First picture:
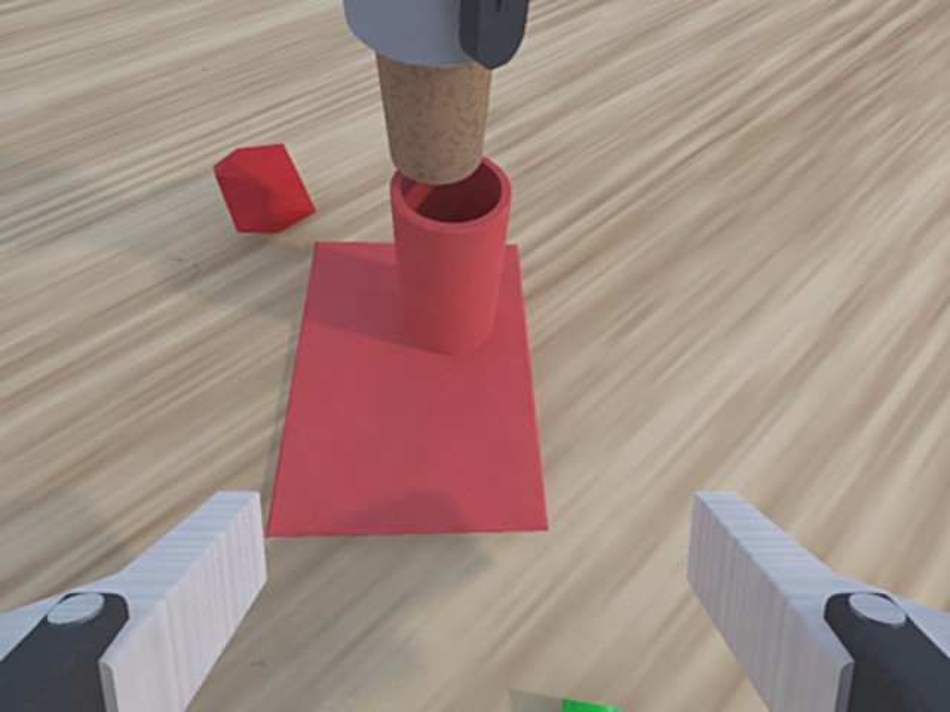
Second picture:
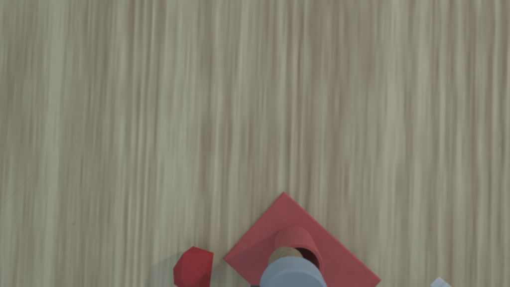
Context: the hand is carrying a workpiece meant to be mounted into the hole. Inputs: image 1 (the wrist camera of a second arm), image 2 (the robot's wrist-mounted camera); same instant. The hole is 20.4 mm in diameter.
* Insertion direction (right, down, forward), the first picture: [-0.06, 0.54, 0.84]
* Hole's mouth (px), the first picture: (451, 187)
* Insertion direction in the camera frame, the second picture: [0.04, 0.03, 1.00]
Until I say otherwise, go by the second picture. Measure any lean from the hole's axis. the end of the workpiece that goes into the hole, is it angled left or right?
left
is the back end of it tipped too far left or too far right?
right
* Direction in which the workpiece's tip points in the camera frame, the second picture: [0.00, -0.01, 1.00]
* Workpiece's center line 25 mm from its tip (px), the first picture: (434, 25)
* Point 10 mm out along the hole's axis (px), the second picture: (301, 274)
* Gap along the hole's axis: 3 mm
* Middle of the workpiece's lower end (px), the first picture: (436, 151)
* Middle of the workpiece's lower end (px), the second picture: (286, 264)
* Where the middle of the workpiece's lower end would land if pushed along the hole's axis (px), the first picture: (436, 164)
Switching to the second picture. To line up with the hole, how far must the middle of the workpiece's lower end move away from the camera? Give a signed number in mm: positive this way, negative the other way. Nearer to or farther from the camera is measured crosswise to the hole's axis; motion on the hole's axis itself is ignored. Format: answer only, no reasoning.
4
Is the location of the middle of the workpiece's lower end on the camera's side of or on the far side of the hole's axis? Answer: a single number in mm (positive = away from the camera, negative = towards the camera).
-4
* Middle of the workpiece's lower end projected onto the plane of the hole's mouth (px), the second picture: (285, 262)
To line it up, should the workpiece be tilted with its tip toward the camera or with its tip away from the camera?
Tilt it 2.9° with its tip away from the camera.
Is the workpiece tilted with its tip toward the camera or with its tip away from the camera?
It's tilted 2.9° with its tip toward the camera.
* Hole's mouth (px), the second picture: (299, 267)
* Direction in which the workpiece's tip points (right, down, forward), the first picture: [-0.05, 0.49, 0.87]
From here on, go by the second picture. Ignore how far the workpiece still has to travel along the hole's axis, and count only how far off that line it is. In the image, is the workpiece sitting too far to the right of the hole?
No
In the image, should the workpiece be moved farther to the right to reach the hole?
Yes
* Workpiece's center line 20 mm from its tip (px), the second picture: (290, 281)
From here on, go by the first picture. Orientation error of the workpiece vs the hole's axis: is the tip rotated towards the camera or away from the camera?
Away
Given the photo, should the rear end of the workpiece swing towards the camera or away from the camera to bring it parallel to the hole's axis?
Away
